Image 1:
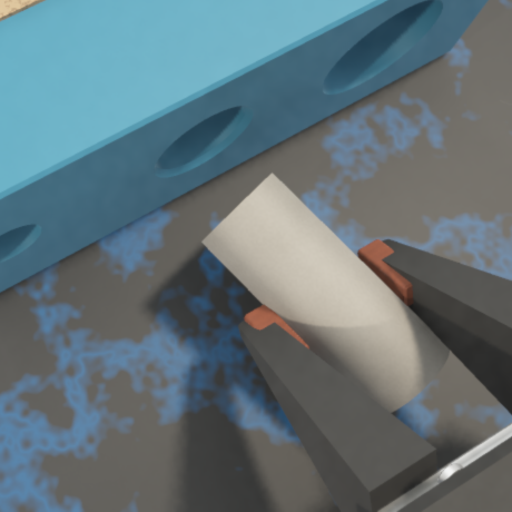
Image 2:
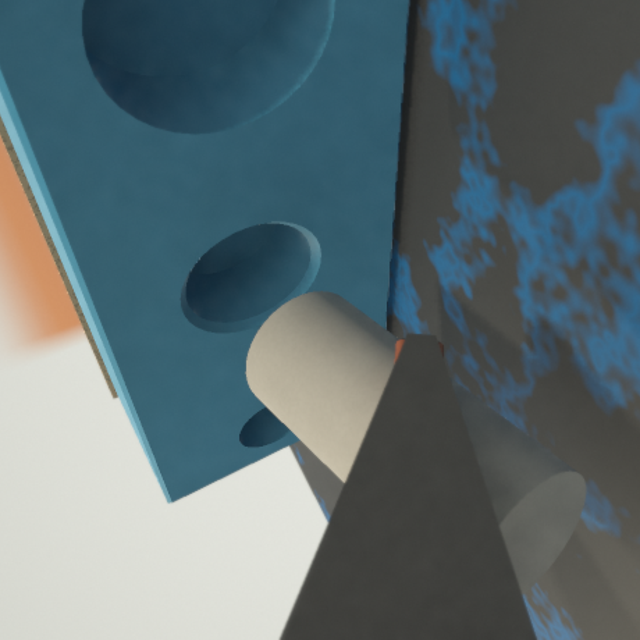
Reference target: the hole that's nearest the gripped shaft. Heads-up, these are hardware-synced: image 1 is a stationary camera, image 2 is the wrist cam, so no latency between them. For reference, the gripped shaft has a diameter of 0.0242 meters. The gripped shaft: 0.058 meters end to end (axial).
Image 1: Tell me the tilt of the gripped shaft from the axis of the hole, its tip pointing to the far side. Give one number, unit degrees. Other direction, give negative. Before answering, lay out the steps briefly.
If it were straight, the gripped shaft would be seen about 77° from end-on
It's seen about 90° from end-on
Its back end leans 90 - 77 = 13° to the far side, so its tip points to the near side
So: -13
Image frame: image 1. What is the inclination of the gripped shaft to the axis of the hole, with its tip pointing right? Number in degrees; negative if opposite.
-11
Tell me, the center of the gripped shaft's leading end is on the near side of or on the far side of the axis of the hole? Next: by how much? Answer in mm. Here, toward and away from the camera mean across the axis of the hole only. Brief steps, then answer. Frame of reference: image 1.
Image 1: tip at (236, 207), hole at (203, 143)
Image 2: tip at (303, 349), hole at (254, 280)
Let g be the gap along the axis, d the offset away from image 1's camera, and s the offset to the right in image 1
s ≈ -2.1 mm
In image 1 it looks 17.6 mm out along the axis: 0.95 g + 0.31 d = 17.6
In image 2 it looks 0.9 mm across the axis (right is positive): 1.0 d - 0.06 s = 0.9
Solving: g = 18.3 mm, d = 0.8 mm
So: Far side, 0.8 mm
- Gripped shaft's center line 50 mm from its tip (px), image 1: (385, 356)
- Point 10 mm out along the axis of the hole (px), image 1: (225, 175)
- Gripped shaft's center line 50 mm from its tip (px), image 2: (492, 510)
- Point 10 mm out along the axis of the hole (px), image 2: (276, 315)
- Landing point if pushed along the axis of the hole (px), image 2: (261, 283)
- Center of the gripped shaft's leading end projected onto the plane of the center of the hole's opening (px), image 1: (197, 148)
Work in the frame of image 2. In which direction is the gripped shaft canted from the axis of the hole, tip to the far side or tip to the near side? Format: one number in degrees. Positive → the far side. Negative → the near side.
+12
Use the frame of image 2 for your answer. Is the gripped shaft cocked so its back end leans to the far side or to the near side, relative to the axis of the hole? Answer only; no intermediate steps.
Near side
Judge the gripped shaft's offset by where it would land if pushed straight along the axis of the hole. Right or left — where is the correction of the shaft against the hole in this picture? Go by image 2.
Left
